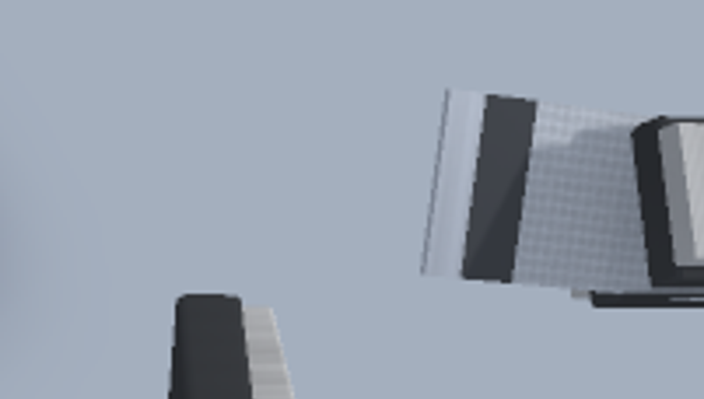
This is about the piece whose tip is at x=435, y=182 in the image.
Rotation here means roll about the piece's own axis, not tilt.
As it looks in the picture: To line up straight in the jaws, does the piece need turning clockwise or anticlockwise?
anticlockwise
